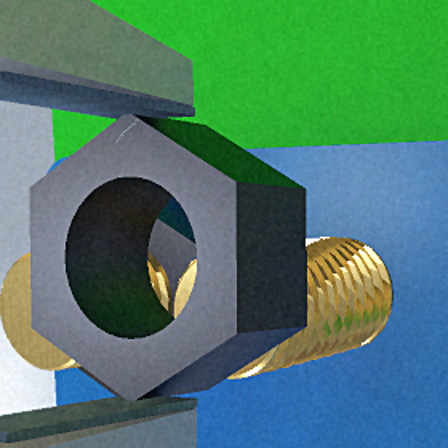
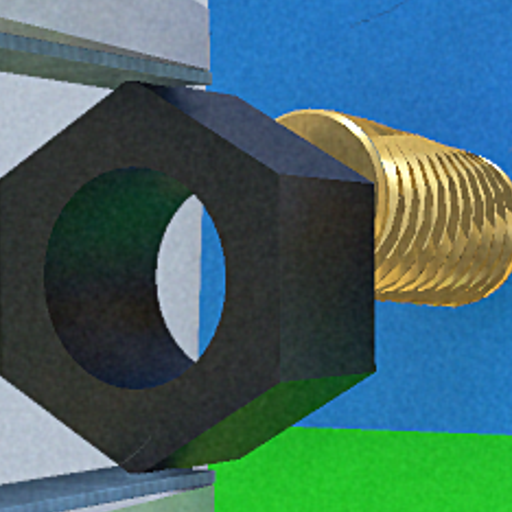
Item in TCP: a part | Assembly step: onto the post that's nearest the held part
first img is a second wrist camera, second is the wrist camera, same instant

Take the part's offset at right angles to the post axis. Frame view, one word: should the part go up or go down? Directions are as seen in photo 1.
down
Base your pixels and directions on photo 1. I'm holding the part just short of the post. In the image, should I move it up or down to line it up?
down
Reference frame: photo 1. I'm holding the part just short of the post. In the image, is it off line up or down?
up
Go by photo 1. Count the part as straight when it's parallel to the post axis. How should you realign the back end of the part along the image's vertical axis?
Tilt it down
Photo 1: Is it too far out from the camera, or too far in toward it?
Too far in toward the camera, 3.9 mm.
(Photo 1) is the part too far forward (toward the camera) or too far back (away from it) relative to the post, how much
too far forward, 3.9 mm
